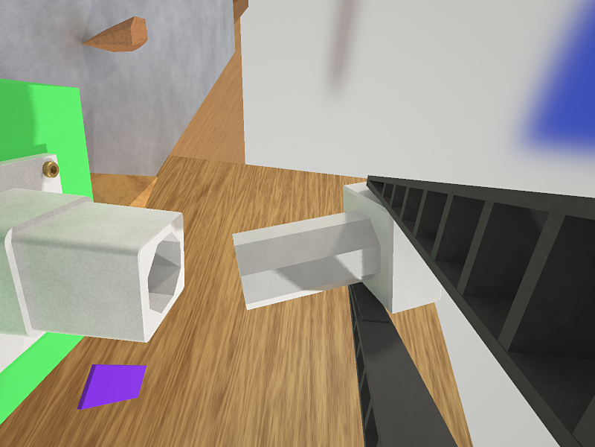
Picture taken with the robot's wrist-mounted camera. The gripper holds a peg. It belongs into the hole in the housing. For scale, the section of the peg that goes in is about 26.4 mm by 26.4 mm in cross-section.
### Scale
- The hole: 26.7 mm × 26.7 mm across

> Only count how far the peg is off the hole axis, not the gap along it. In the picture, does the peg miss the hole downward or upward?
It misses upward in the picture.
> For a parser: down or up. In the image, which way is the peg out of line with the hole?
up
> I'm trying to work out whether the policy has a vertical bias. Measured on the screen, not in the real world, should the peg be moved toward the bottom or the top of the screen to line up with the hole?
Bottom
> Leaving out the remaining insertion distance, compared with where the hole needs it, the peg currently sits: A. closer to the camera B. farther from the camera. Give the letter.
B
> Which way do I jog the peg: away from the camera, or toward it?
toward
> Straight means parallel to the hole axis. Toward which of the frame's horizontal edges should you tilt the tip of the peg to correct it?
Toward the top edge
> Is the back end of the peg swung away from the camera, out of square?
Yes
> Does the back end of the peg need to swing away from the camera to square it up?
No
